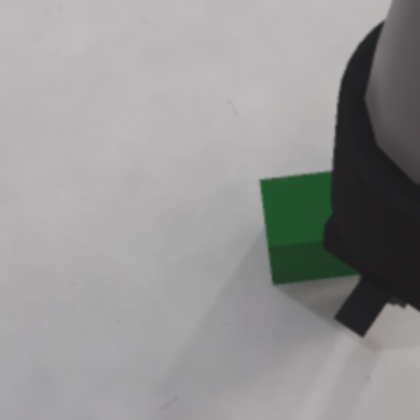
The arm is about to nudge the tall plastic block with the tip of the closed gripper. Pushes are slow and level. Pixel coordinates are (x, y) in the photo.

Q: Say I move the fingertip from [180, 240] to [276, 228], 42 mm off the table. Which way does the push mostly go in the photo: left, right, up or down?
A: right

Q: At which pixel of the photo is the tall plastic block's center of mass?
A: [319, 229]

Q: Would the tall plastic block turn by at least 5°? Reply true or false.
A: false
